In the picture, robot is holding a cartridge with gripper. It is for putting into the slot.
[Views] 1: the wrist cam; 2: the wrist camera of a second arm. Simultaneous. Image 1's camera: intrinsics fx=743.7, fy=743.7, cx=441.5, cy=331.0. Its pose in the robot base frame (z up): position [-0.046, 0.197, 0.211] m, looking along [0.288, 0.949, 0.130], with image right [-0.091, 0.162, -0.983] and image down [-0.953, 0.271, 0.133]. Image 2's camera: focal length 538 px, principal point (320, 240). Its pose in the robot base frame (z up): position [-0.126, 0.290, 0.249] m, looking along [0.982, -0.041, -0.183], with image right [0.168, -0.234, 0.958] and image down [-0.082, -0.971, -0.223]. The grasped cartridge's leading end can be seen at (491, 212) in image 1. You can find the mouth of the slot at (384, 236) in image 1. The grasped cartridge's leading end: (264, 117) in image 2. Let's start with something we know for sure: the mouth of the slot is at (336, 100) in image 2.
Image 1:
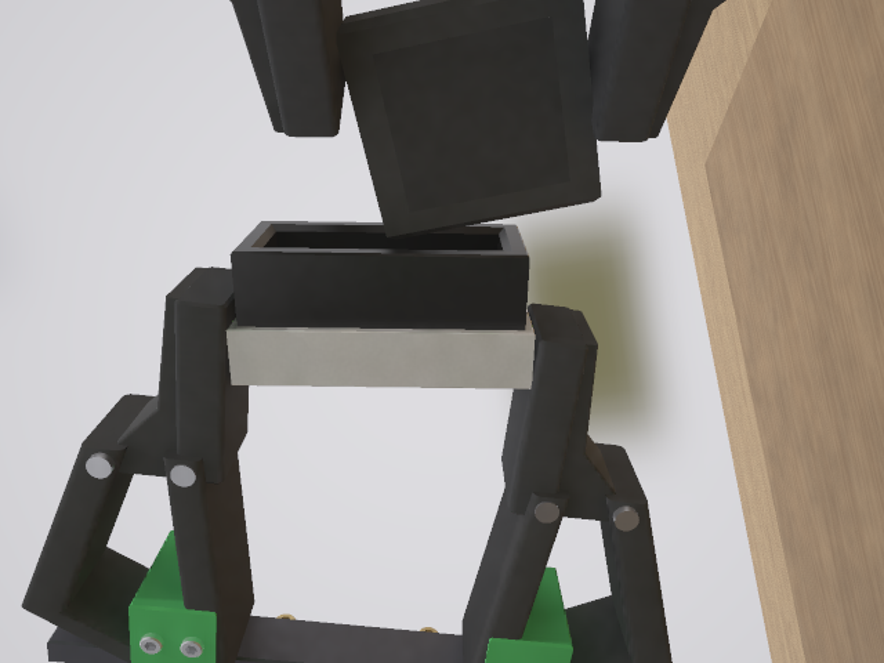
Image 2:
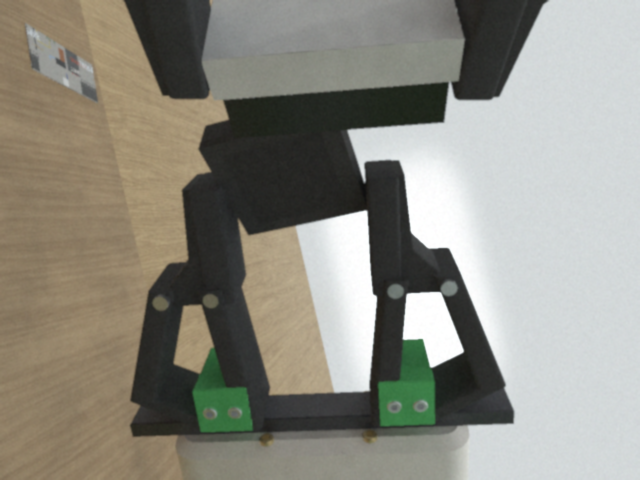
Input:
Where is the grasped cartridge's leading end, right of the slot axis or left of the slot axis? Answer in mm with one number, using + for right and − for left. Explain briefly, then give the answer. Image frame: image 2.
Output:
Leading end at (264, 117), slot at (336, 100)
Gap along the axis ≈ 4.4 mm
Pushed straight in, it lands at (261, 104)
Its miss has a component of 75.2 px left
Scale that way ≈ 3.98 px/mm
Offset = 75.2 / 3.98 = 18.9 mm
=> -18.9

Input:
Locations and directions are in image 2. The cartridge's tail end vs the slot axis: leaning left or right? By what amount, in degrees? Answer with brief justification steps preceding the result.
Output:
Leading end at (264, 117)
30 mm back along its center line: (301, 200)
If it were straight, that would be at (281, 191)
The difference has a component of 18.8 px right
At about 3.32 px/mm, that's 18.8 / 3.32 = 5.7 mm
Its tail end leans asin(5.7 / 30) = 11° that way, so its leading end points left
=> right, 11°

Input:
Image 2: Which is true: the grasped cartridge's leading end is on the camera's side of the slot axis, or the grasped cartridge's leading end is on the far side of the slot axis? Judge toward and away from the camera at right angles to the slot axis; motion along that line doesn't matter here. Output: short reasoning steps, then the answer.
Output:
Image 2: leading end at (264, 117), slot at (336, 100)
Image 1: leading end at (491, 212), slot at (384, 236)
Let g be the gap along the axis, d the offset away from image 2's camera, and s the offset to the right in image 2
s ≈ -18.9 mm
In image 2 it looks 2.4 mm out along the axis: 0.76 g - 0.65 d - 0.06 s = 2.4
In image 1 it looks 4.1 mm out along the axis: 0.97 g + 0.25 d + 0.05 s = 4.1
Solving: g = 4.4 mm, d = 3.2 mm
=> far side

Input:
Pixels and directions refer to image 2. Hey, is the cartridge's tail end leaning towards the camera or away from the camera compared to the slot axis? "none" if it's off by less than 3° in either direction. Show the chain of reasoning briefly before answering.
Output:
Leading end at (264, 117)
30 mm back along its center line: (301, 200)
If it were straight, that would be at (281, 191)
The difference has a component of 14.3 px towards the camera
At about 2.55 px/mm, that's 14.3 / 2.55 = 5.6 mm
Its tail end leans asin(5.6 / 30) = 11° that way, so its leading end points away from the camera
=> towards
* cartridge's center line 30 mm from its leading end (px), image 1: (461, 38)
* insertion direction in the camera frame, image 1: [-0.01, 0.93, 0.37]
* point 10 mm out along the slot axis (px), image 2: (339, 129)
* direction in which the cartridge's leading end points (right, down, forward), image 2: [-0.30, -0.67, -0.68]
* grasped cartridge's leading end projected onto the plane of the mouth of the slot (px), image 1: (490, 237)
